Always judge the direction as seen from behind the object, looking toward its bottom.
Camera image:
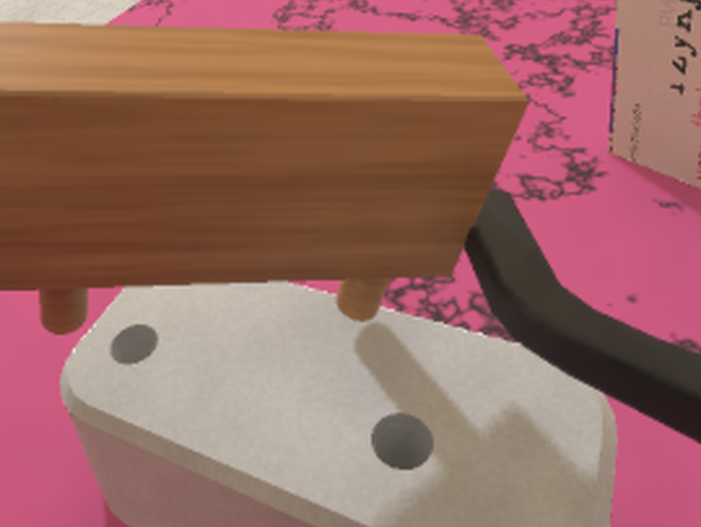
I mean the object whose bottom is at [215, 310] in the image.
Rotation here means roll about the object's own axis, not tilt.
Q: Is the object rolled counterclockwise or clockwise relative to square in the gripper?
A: counterclockwise
